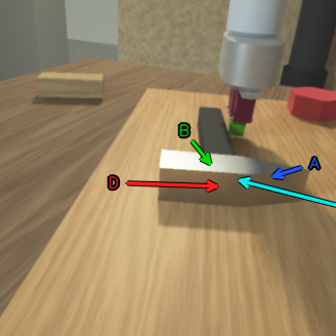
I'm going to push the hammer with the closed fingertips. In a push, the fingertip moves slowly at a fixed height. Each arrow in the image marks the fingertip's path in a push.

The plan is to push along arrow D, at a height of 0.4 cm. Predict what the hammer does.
It slides along with almost no turn.

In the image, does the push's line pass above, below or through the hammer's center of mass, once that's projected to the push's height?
Through it
